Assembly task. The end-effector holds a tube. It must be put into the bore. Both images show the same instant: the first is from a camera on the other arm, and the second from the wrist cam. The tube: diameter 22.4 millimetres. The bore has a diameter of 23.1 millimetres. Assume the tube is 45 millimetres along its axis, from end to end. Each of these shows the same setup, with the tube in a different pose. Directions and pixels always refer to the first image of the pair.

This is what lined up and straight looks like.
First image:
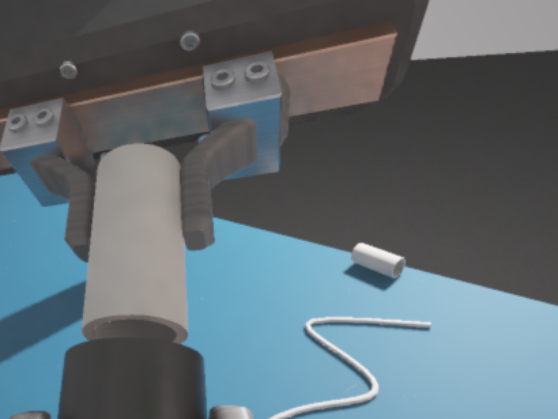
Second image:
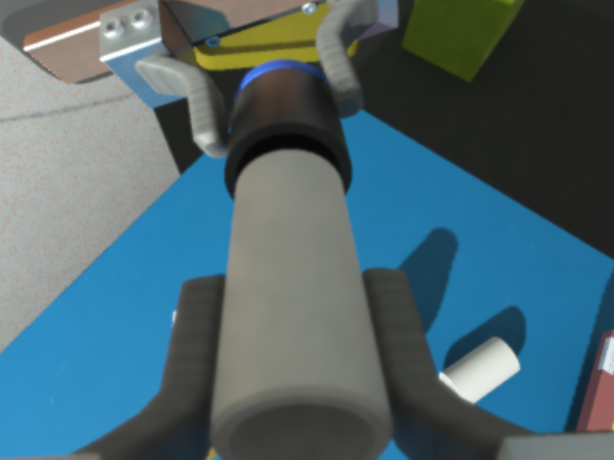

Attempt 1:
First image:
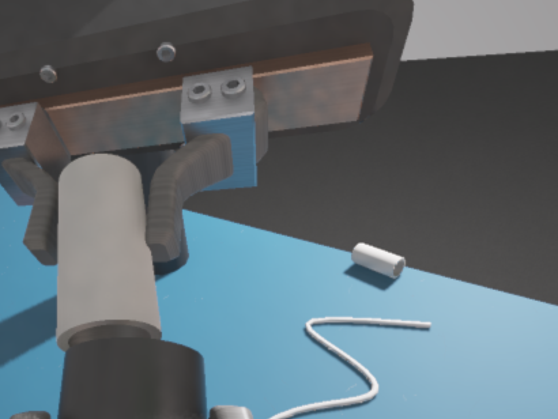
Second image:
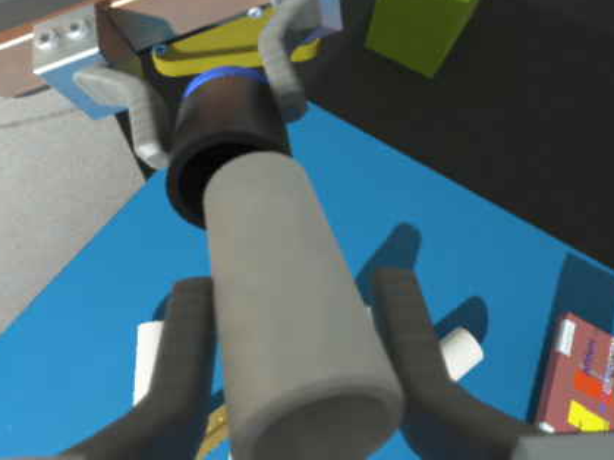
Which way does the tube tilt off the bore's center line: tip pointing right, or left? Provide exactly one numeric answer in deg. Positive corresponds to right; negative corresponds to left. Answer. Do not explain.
7
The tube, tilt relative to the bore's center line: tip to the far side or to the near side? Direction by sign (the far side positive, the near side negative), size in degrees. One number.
-2
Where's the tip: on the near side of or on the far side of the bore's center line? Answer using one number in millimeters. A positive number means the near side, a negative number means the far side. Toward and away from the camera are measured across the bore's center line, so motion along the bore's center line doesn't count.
-1.5
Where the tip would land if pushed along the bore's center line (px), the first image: [108, 361]
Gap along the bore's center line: 4.4 mm
